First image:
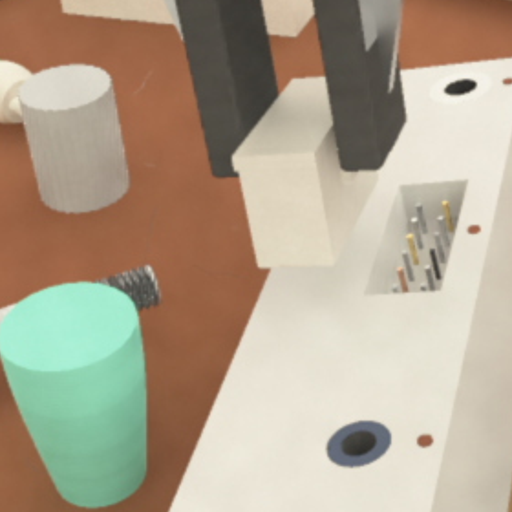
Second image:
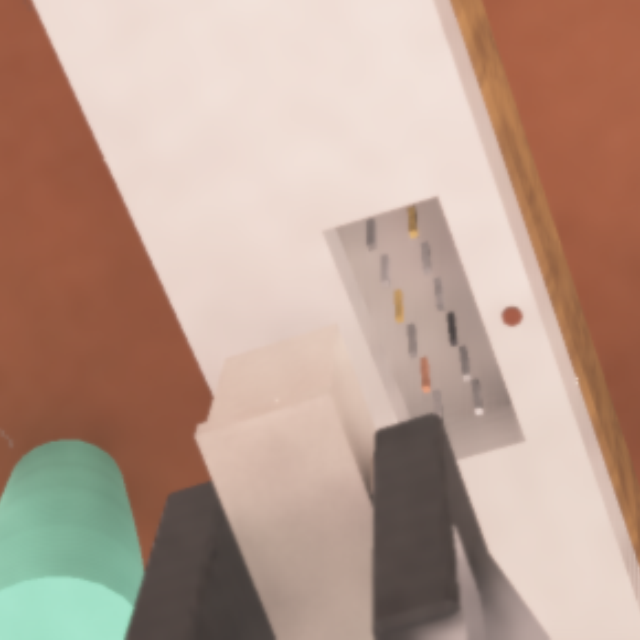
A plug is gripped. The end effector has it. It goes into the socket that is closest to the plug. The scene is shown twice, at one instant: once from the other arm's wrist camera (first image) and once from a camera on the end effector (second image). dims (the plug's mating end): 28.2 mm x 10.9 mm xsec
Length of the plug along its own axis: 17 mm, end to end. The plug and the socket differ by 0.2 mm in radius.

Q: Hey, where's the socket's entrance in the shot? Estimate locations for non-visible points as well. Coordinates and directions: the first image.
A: (418, 234)
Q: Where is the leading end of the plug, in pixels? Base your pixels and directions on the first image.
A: (322, 222)
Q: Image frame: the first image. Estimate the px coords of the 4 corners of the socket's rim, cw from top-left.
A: (398, 185), (468, 179), (440, 290), (363, 295)
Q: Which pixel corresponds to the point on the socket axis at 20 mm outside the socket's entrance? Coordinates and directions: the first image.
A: (390, 119)
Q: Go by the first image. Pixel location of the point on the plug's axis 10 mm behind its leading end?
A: (310, 159)
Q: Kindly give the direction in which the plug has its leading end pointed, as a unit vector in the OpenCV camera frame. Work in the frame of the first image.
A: [0.15, 0.89, 0.42]
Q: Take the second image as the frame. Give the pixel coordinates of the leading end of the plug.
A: (331, 472)
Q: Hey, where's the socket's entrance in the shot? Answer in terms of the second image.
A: (427, 339)
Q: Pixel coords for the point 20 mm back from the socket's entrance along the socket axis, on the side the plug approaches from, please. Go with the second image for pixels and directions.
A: (436, 469)
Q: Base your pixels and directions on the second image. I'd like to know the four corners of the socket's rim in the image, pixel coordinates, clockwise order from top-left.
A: (321, 231), (437, 195), (526, 441), (417, 471)
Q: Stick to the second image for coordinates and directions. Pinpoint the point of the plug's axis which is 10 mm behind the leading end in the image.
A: (327, 528)
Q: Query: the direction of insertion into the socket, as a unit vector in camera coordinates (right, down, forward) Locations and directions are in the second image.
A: [0.01, -0.38, 0.92]
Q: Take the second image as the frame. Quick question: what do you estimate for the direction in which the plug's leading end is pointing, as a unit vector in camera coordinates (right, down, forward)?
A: [0.02, -0.23, 0.97]
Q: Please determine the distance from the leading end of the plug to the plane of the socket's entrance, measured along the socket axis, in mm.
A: 8
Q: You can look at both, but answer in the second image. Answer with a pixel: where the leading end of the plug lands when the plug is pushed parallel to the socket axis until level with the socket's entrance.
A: (333, 424)
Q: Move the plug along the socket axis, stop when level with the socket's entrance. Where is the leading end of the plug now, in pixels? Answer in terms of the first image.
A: (334, 264)
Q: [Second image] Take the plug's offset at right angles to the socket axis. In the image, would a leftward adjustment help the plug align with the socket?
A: No
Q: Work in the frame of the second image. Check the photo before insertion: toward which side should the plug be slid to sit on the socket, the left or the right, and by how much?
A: The right, 9 mm
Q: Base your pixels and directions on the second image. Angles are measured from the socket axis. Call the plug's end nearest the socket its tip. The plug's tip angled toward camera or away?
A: away
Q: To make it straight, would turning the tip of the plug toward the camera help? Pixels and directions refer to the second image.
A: Yes
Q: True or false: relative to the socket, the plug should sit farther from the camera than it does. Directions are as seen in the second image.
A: False
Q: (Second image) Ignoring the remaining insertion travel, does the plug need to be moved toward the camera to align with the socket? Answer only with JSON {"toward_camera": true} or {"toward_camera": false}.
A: {"toward_camera": true}
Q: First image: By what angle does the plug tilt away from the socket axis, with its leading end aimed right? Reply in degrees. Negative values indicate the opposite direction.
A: -5
